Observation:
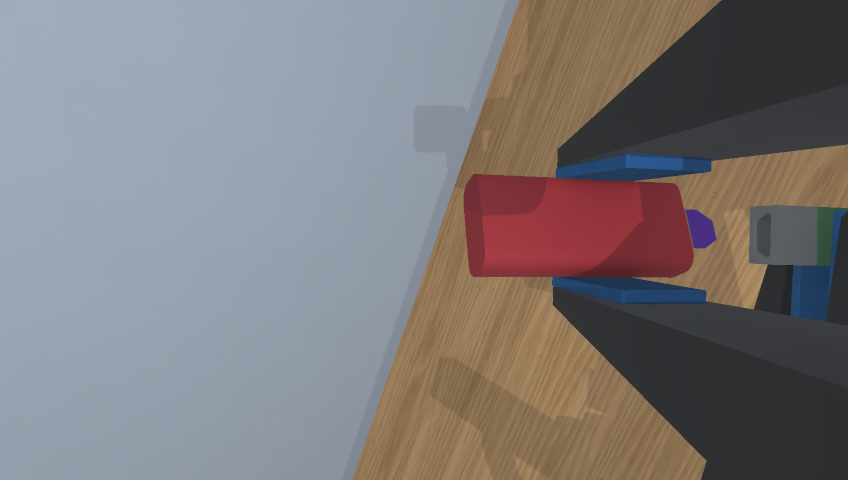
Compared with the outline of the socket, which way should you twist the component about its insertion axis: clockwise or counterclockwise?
Twist it clockwise.
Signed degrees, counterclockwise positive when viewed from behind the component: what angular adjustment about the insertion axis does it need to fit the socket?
-20.1
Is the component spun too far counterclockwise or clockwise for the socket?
Counterclockwise
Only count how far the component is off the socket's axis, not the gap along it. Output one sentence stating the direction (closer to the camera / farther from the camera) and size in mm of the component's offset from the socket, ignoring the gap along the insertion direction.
The component is 3.5 mm closer to the camera.
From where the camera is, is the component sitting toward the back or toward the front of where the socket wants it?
front
